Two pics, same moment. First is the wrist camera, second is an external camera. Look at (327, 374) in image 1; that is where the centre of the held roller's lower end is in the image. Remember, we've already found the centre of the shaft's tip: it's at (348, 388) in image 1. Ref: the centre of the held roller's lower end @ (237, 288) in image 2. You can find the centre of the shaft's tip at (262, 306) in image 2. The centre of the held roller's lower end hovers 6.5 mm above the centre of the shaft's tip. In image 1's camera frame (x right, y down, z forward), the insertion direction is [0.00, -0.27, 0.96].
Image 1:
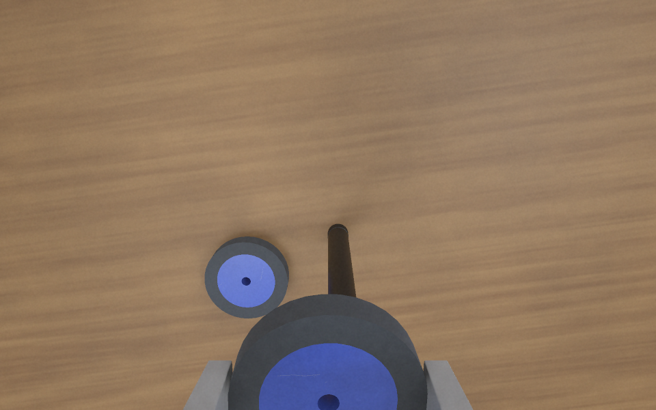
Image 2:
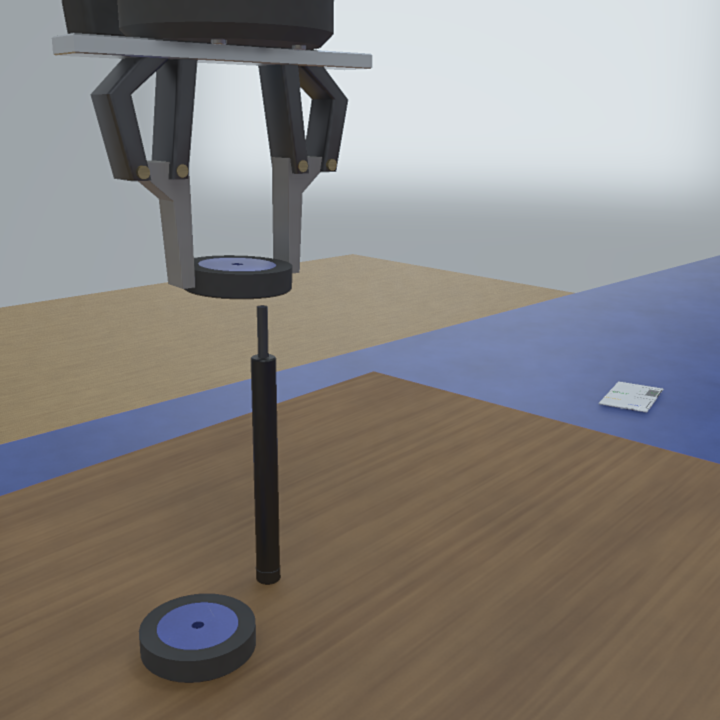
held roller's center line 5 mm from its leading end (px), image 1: (327, 388)
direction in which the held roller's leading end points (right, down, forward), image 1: [-0.03, -0.28, 0.96]
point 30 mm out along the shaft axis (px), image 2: (260, 231)
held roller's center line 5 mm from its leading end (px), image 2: (237, 276)
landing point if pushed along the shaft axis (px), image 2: (237, 304)
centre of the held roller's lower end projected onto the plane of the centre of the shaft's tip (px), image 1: (327, 357)

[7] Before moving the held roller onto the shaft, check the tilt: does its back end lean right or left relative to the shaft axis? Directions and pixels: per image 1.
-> right

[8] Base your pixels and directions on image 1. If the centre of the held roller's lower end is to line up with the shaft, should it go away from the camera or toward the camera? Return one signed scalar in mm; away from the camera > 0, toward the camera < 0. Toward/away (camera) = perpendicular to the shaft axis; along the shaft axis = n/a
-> 9.5

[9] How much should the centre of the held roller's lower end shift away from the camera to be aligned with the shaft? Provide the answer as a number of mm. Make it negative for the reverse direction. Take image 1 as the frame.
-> 9.5
